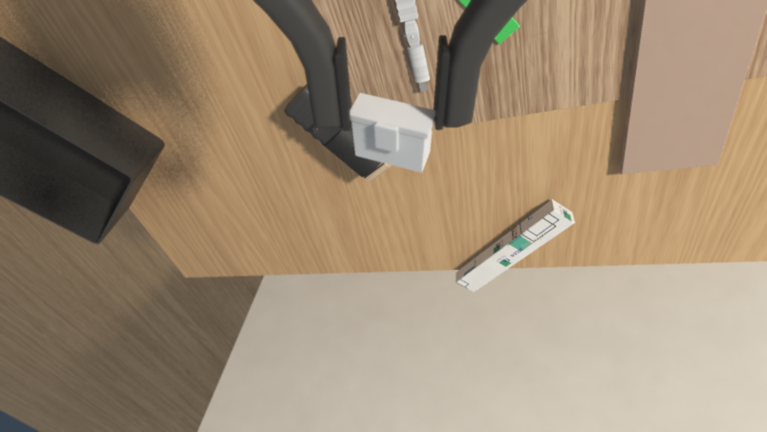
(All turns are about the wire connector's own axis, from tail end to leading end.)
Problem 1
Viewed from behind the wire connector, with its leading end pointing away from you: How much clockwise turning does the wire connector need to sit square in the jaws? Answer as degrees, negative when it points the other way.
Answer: -19.1
